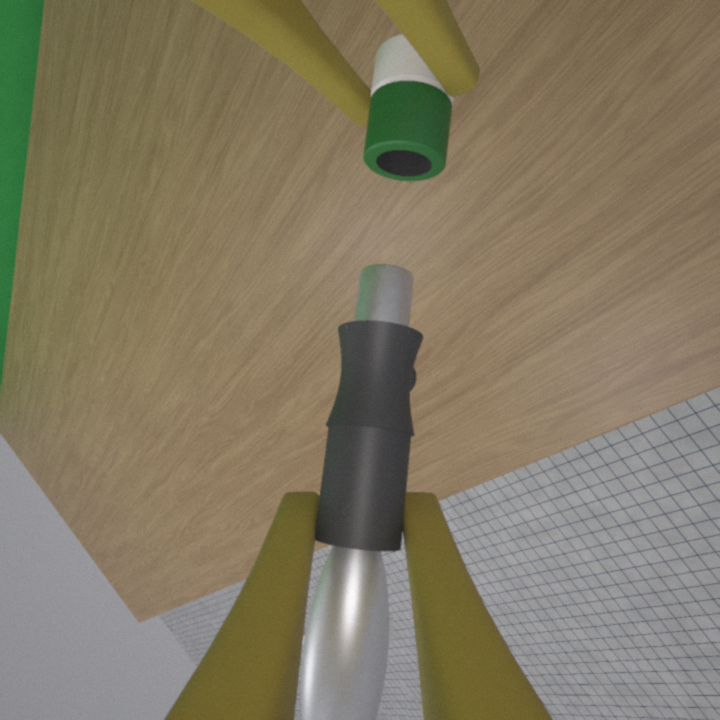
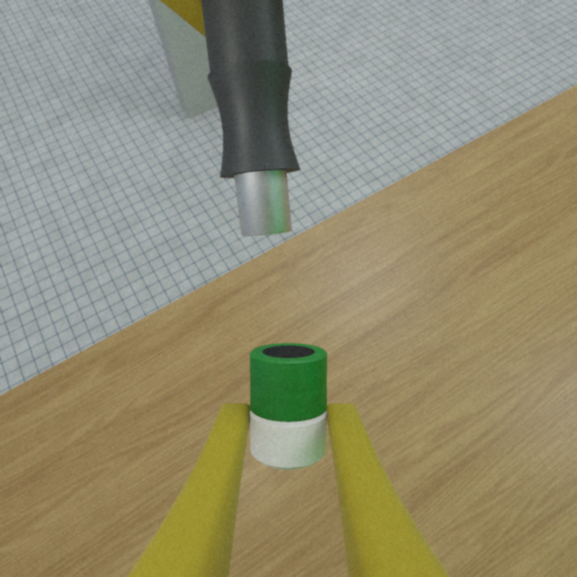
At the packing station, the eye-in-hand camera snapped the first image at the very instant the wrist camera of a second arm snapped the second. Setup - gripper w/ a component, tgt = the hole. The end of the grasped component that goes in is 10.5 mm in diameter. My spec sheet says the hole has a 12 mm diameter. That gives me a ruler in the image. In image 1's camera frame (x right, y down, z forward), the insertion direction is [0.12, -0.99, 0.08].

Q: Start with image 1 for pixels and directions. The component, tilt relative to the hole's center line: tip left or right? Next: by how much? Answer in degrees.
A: Left, 1°
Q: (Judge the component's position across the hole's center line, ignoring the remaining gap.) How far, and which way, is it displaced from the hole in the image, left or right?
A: 1 mm left
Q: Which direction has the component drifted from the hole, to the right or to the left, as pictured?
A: It has drifted to the left.
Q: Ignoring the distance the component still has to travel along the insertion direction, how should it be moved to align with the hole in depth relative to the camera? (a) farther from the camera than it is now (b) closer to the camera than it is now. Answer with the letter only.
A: a
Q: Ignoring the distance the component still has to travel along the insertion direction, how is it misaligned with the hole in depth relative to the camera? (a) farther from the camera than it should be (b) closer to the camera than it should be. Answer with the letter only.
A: b
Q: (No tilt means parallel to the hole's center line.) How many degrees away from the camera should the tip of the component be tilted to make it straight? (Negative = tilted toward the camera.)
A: -8°
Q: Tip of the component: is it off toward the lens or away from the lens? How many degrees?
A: Away from the lens, 8°
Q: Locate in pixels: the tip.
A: (386, 274)
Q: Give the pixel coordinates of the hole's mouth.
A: (403, 163)
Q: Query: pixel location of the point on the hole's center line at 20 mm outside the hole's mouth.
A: (392, 255)
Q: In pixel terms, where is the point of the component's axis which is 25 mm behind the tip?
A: (372, 402)
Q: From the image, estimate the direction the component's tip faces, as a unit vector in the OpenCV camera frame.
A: [0.11, -0.97, 0.22]
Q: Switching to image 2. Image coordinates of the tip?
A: (266, 233)
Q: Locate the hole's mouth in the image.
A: (288, 351)
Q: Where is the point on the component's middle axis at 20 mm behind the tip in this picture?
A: (255, 130)
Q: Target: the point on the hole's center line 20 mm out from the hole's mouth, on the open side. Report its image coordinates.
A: (288, 263)
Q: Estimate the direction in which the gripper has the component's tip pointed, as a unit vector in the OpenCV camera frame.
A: [0.10, 0.98, 0.20]
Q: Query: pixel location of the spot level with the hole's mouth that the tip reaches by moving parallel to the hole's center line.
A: (267, 359)
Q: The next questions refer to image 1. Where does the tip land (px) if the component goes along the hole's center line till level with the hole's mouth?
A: (402, 144)
